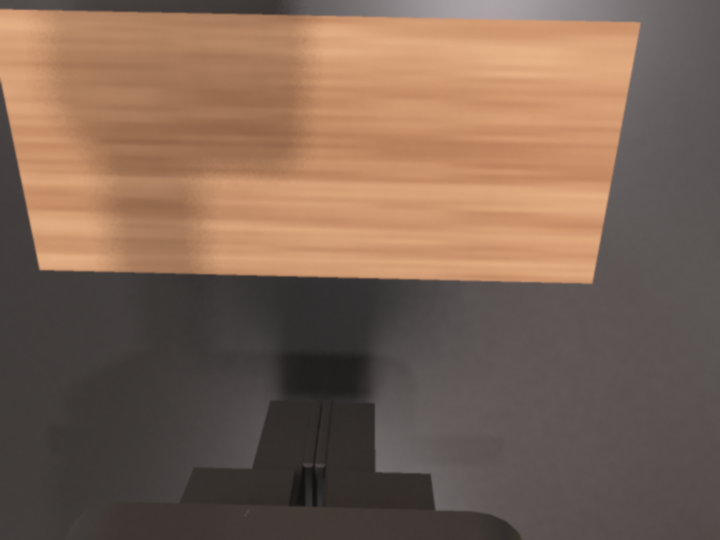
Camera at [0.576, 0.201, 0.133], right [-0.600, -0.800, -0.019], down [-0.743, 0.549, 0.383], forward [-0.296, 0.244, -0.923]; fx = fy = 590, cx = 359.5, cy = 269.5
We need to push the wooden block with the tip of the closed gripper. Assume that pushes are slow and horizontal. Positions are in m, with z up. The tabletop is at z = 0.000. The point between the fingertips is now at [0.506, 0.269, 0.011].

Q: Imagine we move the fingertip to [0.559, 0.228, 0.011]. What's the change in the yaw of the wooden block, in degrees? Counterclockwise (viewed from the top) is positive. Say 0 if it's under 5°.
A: 0

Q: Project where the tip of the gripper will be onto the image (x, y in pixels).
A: [319, 176]

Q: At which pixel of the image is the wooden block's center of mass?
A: [319, 142]

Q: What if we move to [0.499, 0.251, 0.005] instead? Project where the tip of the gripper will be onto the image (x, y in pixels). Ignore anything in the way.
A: [394, 404]
